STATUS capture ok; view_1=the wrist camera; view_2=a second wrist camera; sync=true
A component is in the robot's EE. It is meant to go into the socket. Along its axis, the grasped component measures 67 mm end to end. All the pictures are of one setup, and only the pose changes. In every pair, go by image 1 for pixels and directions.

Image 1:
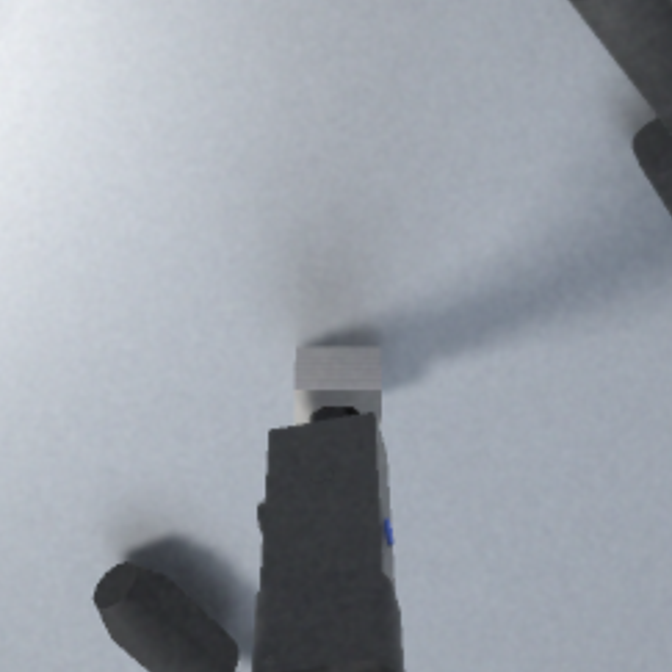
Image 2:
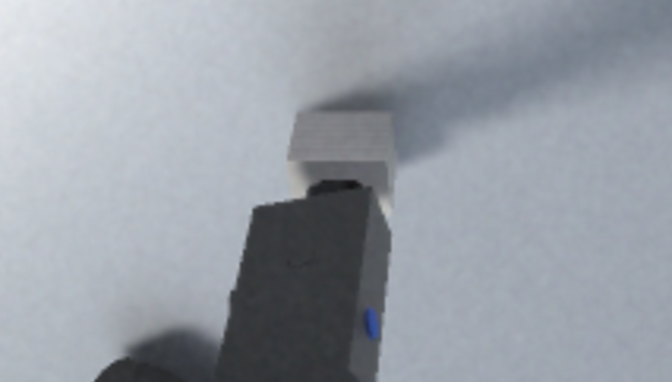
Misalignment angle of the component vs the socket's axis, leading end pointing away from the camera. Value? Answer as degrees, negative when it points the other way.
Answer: 0
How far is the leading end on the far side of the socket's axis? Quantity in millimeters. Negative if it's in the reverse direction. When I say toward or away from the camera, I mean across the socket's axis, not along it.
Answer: 0
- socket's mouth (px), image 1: (338, 414)

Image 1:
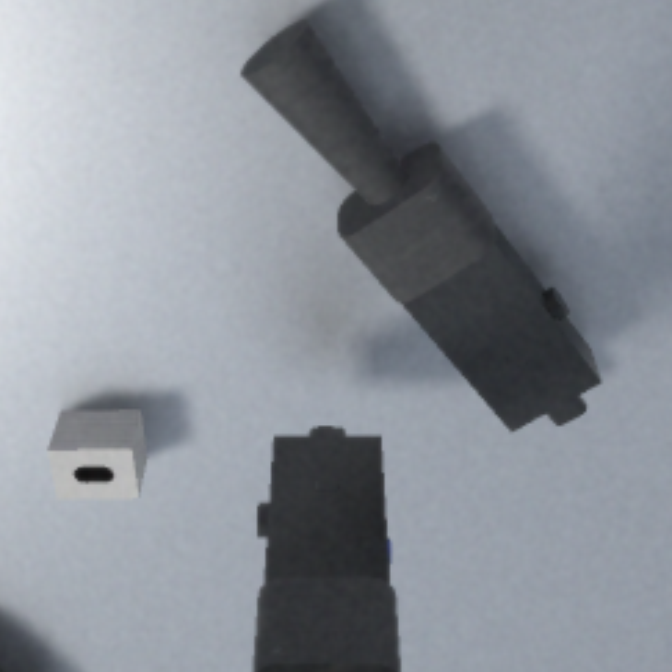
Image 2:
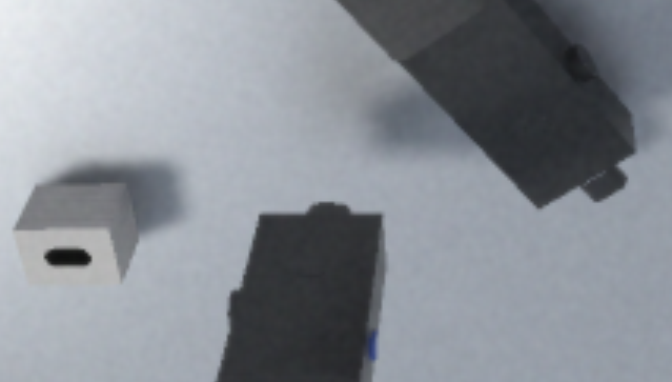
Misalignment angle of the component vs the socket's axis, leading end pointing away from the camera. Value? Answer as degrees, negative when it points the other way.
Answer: 0
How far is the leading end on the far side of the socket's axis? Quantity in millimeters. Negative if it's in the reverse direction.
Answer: -13
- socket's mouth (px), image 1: (93, 474)

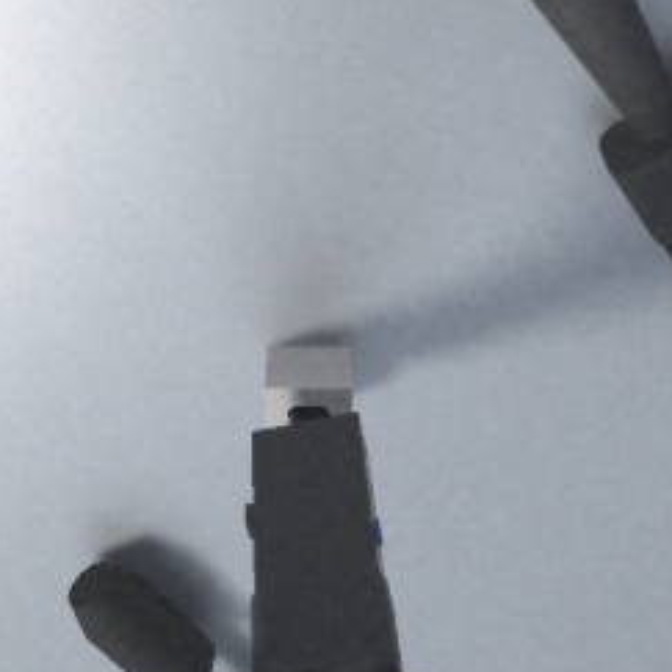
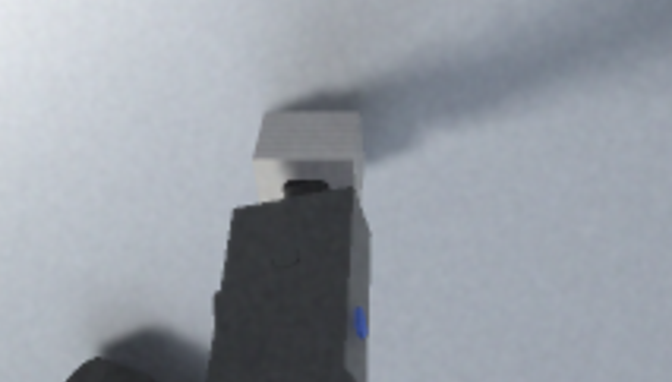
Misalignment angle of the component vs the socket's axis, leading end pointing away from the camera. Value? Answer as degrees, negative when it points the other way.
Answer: 0
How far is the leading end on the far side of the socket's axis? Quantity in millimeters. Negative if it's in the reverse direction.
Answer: 0
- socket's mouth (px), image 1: (308, 414)

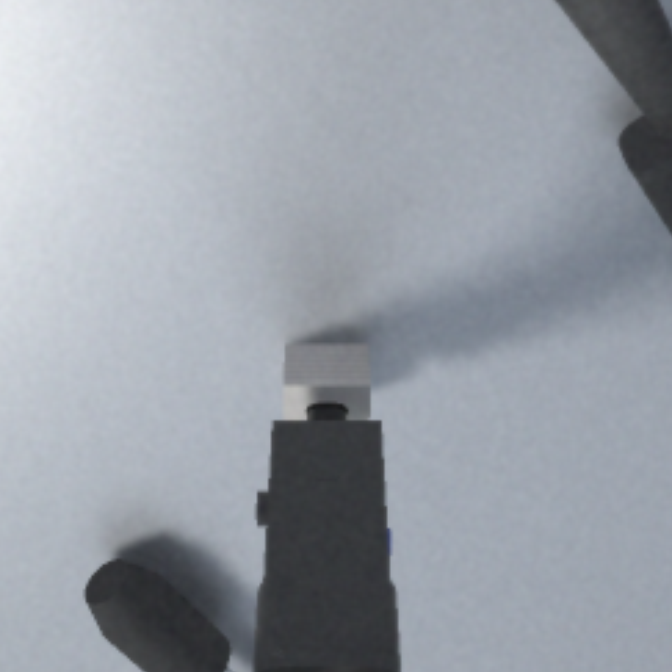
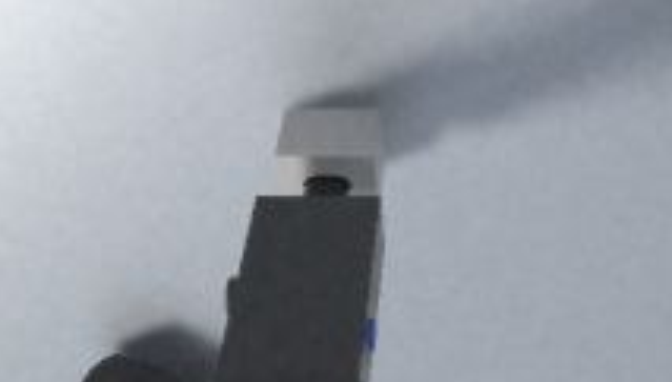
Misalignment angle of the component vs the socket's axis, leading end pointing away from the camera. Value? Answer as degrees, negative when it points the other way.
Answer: 0
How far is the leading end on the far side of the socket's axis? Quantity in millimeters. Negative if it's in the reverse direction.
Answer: 0
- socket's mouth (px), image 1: (326, 411)

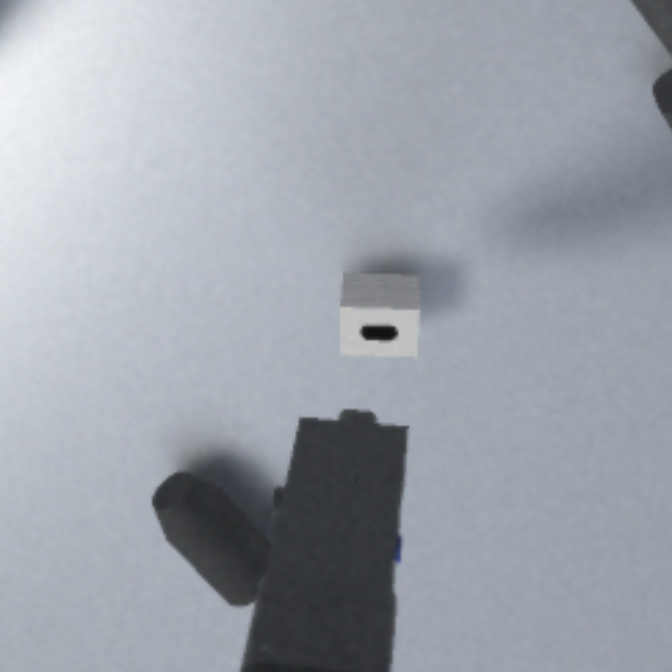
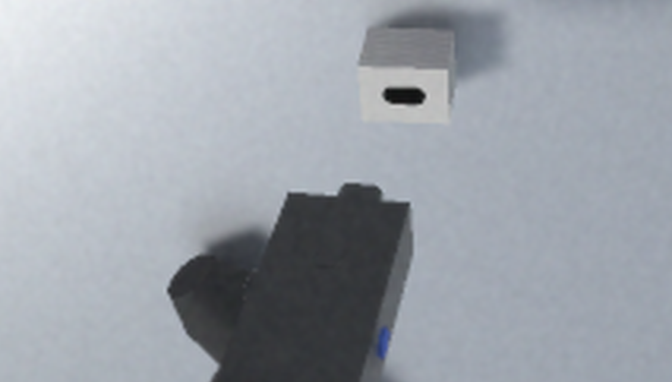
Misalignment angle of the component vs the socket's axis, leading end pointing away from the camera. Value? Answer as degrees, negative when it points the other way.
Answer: 0
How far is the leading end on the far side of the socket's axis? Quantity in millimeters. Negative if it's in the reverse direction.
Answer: -1
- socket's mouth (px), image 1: (379, 332)
